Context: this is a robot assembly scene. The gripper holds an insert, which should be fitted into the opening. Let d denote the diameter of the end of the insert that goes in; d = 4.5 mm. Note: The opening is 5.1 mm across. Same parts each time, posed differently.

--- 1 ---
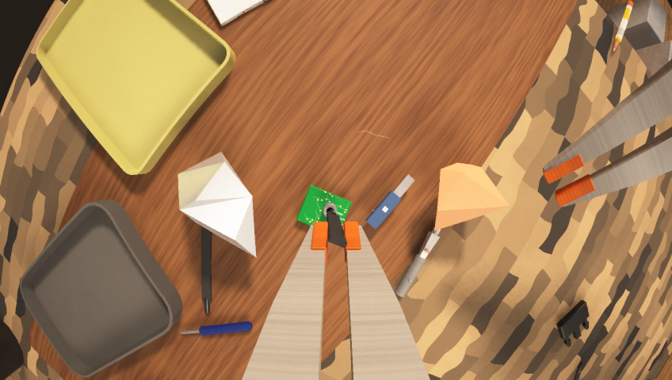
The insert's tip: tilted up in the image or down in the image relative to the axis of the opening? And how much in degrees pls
0°
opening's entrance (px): [330, 211]
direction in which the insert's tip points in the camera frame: [-0.04, -0.09, 1.00]

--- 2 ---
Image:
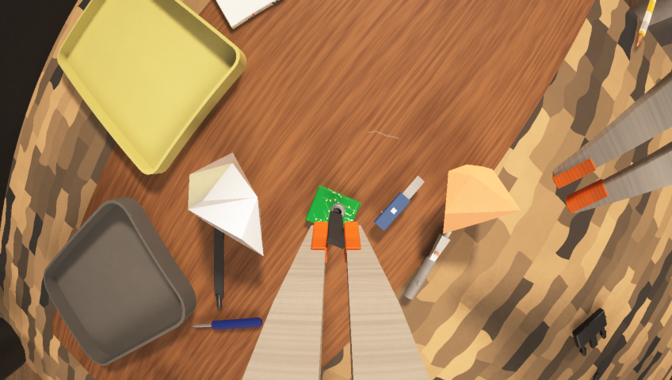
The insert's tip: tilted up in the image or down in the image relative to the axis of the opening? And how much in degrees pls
0°
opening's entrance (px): [337, 212]
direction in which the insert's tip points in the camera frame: [0.00, -0.10, 0.99]

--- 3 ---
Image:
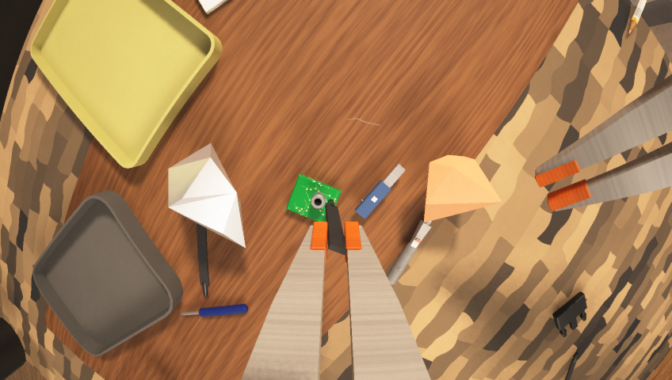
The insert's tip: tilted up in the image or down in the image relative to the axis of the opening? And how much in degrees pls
1° up
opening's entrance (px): [317, 202]
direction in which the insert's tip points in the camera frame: [-0.05, -0.22, 0.97]
